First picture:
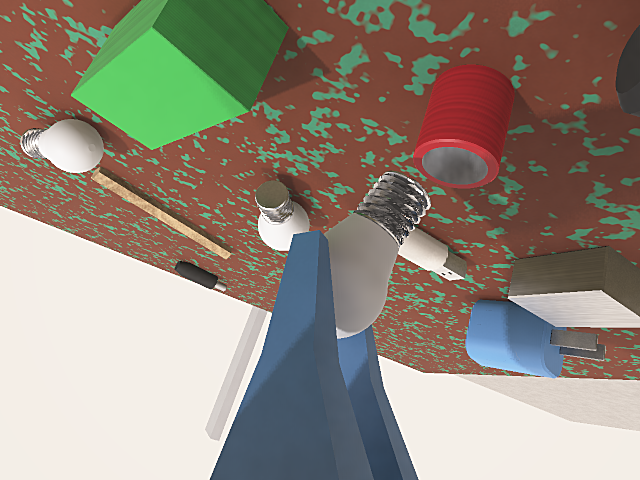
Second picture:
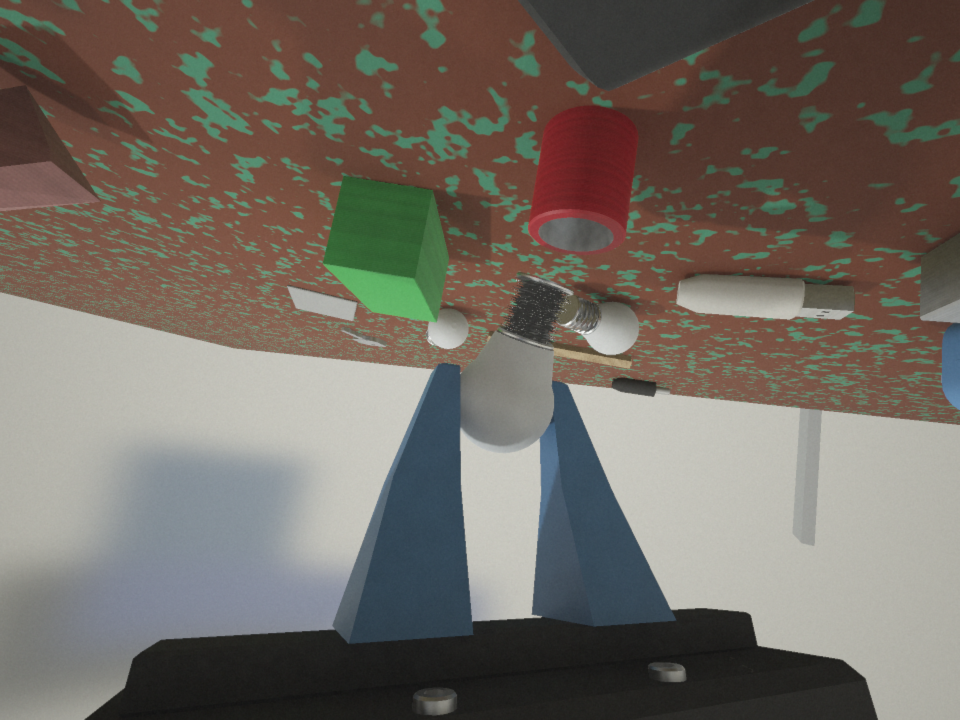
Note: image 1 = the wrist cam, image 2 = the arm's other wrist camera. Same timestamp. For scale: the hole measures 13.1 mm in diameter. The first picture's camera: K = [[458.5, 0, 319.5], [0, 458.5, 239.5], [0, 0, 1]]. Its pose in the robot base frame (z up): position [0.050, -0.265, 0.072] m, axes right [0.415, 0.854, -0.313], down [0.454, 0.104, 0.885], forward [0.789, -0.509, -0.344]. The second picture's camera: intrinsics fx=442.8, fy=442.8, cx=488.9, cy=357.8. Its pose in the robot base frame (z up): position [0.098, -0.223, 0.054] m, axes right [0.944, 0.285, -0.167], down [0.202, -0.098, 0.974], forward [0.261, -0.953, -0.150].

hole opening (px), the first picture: [454, 166]
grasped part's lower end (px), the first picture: [407, 189]
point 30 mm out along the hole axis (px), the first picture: [418, 305]
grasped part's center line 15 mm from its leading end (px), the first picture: [364, 245]
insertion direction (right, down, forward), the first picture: [0.31, -0.89, 0.34]
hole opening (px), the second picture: [575, 235]
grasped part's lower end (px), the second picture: [545, 281]
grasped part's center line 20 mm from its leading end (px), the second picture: [511, 378]
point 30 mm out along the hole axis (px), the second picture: [550, 404]
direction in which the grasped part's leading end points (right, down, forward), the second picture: [0.32, -0.94, -0.14]
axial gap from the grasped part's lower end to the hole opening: 6.5 mm
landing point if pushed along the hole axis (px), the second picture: [550, 249]
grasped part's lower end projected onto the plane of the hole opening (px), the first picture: [414, 162]

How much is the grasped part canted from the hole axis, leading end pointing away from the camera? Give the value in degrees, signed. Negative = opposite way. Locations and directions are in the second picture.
-15.6

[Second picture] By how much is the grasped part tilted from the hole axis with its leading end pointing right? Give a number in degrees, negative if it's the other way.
11.3

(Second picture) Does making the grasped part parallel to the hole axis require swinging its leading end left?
yes

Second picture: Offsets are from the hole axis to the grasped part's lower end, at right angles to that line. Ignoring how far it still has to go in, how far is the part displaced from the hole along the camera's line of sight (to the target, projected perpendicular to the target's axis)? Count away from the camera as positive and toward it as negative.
+6.9 mm

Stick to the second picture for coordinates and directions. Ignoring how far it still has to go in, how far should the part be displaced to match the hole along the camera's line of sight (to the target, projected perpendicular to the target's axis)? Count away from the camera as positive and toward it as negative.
-6.9 mm

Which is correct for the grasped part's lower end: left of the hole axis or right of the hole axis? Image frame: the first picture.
left

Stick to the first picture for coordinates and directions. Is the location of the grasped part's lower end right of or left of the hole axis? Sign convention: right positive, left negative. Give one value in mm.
-7.8
